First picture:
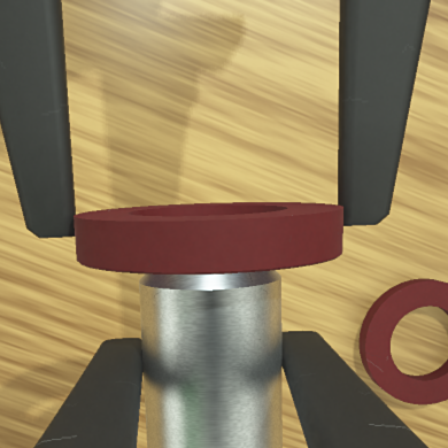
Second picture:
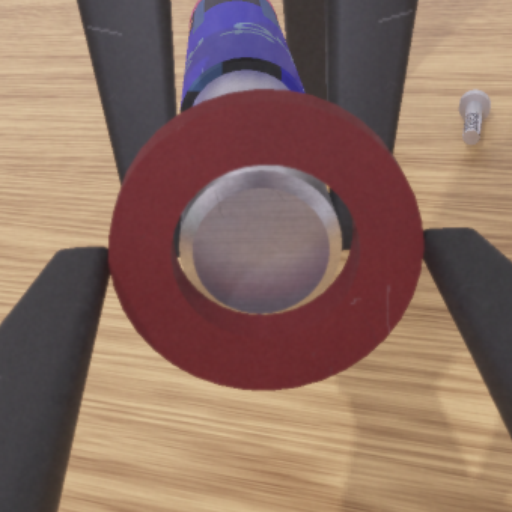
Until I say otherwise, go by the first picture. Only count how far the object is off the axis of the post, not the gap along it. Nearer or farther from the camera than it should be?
nearer

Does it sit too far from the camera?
No.

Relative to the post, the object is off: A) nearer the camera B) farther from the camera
A
